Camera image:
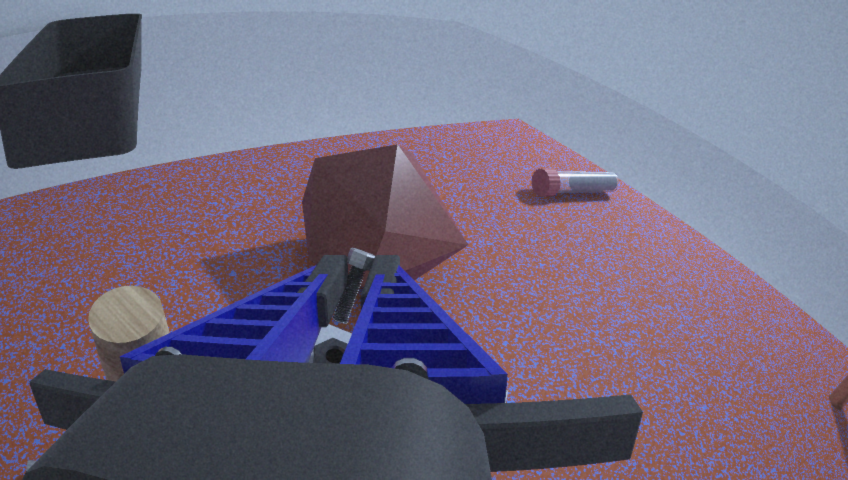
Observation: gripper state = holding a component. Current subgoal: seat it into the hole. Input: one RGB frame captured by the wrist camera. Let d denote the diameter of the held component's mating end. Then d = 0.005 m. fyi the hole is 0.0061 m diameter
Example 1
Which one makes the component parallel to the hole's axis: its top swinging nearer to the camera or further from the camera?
nearer

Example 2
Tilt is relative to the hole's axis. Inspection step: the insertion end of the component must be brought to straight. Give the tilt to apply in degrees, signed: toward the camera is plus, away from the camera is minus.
-33°

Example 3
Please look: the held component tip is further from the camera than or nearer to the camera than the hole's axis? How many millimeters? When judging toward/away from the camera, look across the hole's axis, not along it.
further, 3.8 mm

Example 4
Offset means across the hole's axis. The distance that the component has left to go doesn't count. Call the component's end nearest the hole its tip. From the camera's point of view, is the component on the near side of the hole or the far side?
The far side.

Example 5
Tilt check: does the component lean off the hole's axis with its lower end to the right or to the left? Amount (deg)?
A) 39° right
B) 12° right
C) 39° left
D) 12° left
D

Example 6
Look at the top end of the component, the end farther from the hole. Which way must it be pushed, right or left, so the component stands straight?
Left
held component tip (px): (339, 320)
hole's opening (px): (334, 354)
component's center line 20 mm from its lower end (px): (361, 259)
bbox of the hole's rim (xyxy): [325, 347, 344, 361]
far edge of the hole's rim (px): (335, 347)
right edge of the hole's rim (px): (344, 355)
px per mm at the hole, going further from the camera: 2.4
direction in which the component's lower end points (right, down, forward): [-0.35, 0.94, 0.00]
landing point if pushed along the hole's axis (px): (336, 345)
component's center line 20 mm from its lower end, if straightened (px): (346, 270)
